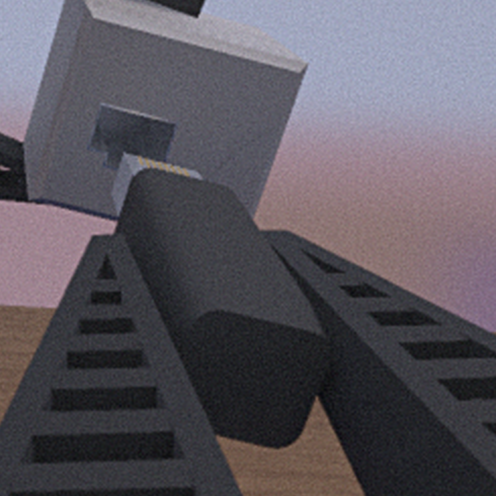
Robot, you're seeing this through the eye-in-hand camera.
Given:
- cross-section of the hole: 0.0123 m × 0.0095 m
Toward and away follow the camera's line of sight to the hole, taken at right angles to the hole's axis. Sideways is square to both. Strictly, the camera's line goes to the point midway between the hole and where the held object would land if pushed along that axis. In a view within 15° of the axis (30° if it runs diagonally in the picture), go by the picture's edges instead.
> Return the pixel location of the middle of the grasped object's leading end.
(154, 182)

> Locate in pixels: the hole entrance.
(132, 135)

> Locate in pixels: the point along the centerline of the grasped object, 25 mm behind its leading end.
(188, 254)

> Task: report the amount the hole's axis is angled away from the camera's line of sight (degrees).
20

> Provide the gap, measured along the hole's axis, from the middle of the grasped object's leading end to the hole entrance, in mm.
10.5

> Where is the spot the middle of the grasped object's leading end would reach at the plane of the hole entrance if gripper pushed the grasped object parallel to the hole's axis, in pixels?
(143, 158)

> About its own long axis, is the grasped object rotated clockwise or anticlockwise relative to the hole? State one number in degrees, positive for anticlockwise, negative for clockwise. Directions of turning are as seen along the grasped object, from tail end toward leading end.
0

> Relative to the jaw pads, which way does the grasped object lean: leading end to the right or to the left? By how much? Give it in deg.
0°

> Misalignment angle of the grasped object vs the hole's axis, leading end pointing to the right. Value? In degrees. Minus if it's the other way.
0

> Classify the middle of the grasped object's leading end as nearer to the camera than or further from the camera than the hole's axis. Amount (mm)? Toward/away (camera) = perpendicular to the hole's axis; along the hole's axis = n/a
4.3 mm further

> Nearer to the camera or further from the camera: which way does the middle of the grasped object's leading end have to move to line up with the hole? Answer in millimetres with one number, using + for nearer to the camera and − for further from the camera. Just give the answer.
4.3

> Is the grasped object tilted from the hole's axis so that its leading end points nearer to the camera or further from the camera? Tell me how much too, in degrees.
0°

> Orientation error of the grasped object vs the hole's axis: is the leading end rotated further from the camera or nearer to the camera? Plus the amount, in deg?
0°
